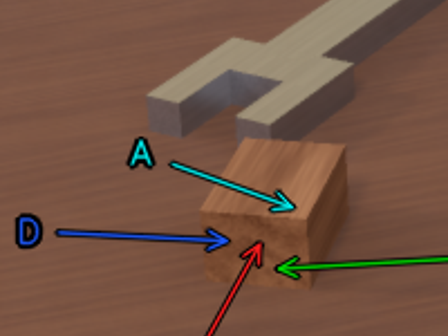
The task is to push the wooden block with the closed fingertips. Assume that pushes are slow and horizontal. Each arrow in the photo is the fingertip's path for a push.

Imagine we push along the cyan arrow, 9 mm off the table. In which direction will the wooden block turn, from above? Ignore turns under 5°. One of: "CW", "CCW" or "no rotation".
CW
